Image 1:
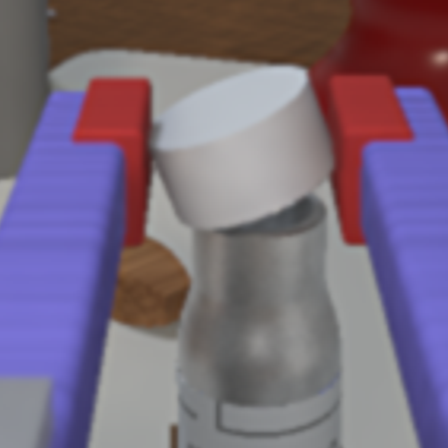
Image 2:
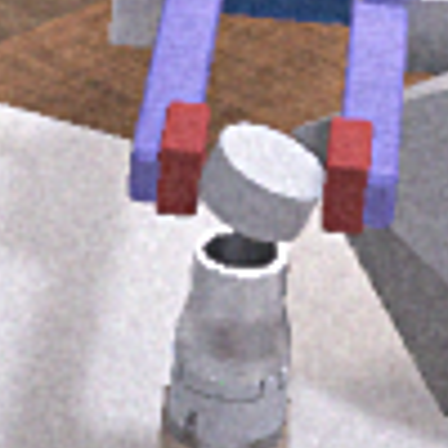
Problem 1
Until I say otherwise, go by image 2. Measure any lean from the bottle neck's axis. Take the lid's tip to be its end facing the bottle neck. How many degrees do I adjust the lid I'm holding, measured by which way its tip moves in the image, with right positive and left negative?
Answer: 21°

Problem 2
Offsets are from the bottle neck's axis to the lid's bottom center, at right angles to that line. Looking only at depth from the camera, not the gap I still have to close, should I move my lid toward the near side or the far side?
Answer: Toward the near side.

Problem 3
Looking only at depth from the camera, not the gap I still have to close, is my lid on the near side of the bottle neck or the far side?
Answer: It's on the far side.

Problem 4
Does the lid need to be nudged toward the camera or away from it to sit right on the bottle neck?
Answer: Toward it
